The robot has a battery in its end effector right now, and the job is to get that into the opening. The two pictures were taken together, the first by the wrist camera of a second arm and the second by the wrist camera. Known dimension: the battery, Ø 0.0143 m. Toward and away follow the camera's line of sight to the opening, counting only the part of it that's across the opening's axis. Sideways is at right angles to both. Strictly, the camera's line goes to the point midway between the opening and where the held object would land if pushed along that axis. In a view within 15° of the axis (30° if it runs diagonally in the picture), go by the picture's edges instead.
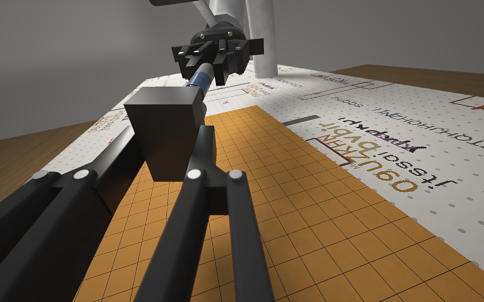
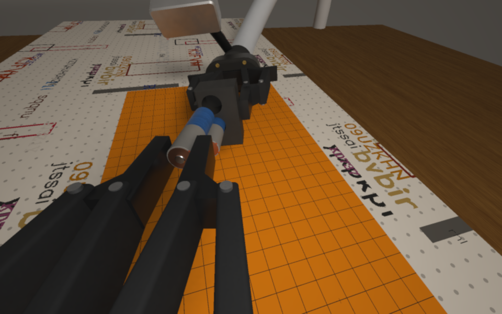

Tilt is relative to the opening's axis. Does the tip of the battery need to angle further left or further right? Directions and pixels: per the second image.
Further left
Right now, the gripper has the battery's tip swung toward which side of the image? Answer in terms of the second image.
Right
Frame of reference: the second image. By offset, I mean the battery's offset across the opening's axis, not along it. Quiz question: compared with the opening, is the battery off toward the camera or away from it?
Away from it
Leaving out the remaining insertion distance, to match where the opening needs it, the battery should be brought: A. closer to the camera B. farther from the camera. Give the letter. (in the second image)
A
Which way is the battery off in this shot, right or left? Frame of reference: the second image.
It's off to the left.
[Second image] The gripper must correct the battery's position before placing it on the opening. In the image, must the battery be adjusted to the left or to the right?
To the right
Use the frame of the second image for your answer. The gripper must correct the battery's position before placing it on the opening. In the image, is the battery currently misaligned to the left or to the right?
To the left
